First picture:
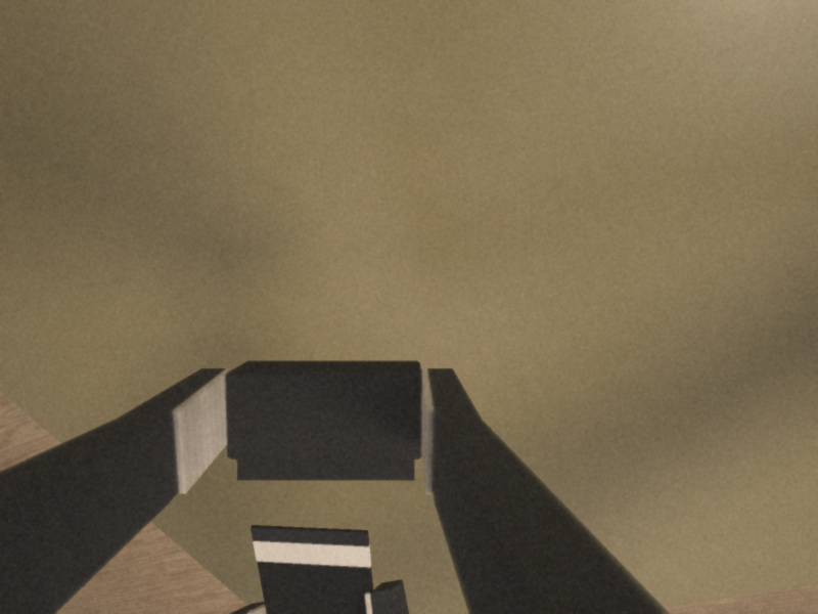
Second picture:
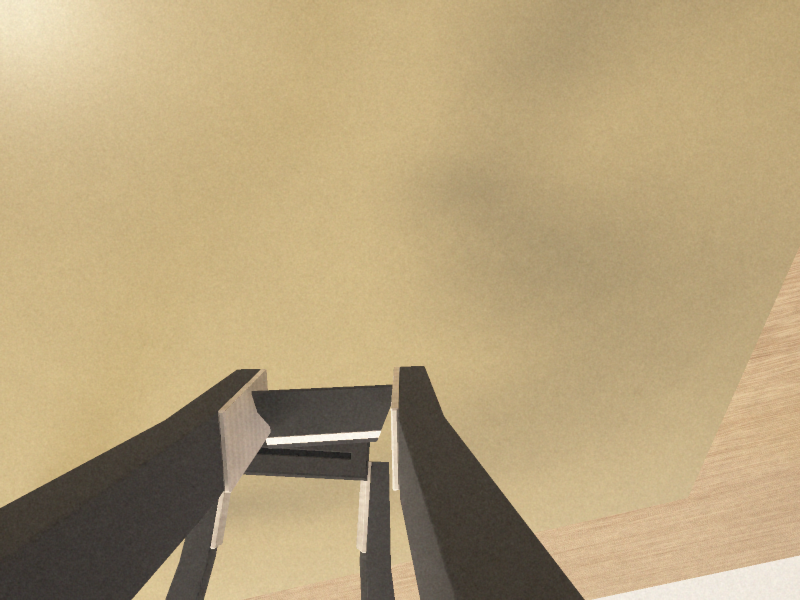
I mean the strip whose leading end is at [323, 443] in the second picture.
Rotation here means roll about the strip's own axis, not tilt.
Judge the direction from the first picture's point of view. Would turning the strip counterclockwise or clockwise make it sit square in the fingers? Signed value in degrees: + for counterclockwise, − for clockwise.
5.6
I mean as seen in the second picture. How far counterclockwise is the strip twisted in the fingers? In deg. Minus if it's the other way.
5.6
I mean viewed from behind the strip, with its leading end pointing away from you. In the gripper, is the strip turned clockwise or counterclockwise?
counterclockwise
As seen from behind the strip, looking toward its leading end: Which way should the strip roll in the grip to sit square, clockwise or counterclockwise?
clockwise
